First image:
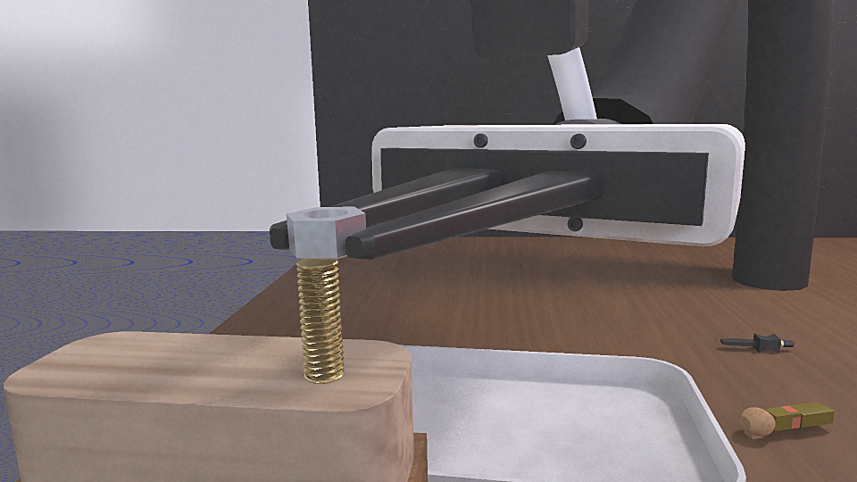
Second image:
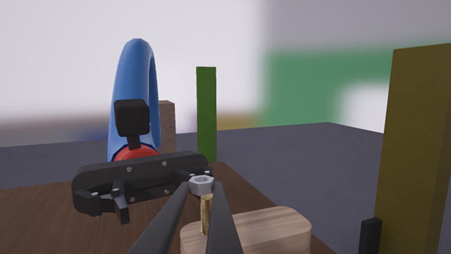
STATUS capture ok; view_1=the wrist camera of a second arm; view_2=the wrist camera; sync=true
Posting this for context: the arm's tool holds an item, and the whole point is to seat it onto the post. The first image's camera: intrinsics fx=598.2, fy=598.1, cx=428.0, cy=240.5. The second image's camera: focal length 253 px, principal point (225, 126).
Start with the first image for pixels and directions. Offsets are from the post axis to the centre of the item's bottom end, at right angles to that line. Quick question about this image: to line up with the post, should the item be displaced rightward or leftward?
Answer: It should be displaced leftward.
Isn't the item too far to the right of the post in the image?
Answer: Yes
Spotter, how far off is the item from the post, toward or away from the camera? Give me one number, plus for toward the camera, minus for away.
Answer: +2.7 mm
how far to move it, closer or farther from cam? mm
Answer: farther, 2.7 mm
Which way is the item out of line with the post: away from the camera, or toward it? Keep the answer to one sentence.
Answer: It is out of line toward the camera.
